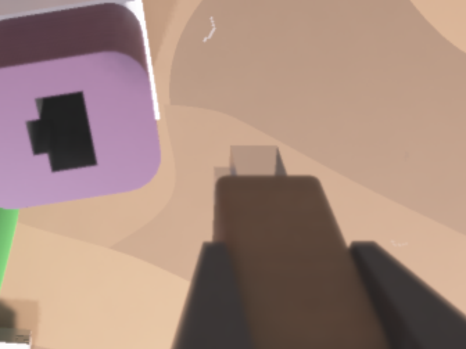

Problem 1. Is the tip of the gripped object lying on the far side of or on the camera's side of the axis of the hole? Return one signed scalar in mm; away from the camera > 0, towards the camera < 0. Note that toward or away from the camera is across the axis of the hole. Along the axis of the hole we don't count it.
6.3
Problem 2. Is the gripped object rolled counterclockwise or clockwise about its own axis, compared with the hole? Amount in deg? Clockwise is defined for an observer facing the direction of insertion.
8.8° clockwise
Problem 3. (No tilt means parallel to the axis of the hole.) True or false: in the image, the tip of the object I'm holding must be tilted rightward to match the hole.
False
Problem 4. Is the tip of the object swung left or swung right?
It's swung right.
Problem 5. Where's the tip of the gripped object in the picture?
(251, 182)
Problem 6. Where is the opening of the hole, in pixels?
(66, 132)
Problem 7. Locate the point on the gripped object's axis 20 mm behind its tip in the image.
(268, 251)
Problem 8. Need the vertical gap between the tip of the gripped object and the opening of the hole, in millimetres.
12.3
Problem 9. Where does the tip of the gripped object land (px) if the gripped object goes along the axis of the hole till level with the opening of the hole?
(239, 148)
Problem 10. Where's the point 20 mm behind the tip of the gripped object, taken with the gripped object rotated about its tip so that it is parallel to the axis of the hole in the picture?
(274, 250)
